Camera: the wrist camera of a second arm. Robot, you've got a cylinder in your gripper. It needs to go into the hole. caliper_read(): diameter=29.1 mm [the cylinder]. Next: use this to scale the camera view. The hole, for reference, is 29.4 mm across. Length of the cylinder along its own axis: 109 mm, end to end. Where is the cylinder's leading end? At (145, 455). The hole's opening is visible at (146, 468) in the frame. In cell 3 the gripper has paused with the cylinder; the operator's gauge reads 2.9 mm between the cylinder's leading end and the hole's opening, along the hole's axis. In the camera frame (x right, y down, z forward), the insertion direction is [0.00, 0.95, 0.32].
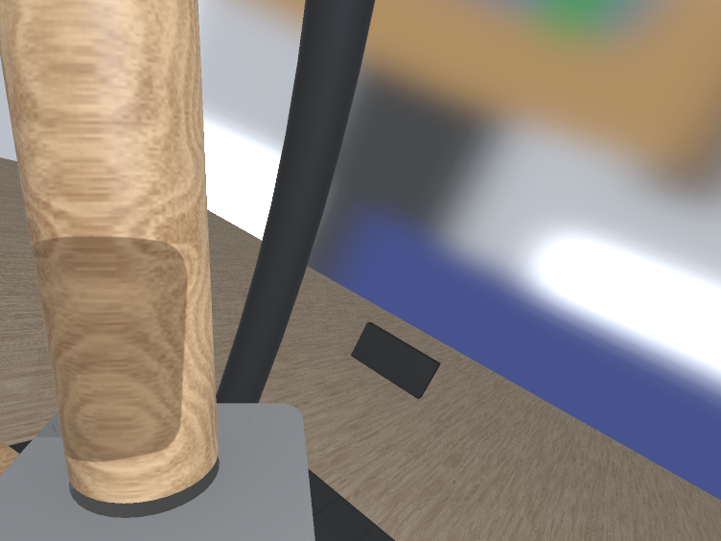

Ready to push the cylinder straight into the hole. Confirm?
Yes. It's lined up and straight, so push it straight in.

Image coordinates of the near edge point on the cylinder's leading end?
(150, 500)

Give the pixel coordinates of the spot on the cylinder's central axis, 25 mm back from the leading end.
(133, 338)

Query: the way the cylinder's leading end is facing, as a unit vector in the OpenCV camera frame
[0.00, 0.95, 0.32]

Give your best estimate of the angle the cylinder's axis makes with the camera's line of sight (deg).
58 degrees

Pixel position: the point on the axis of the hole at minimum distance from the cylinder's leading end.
(145, 455)

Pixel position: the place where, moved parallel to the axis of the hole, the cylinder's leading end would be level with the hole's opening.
(146, 468)

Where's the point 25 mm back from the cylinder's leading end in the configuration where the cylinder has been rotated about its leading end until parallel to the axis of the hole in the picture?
(133, 338)
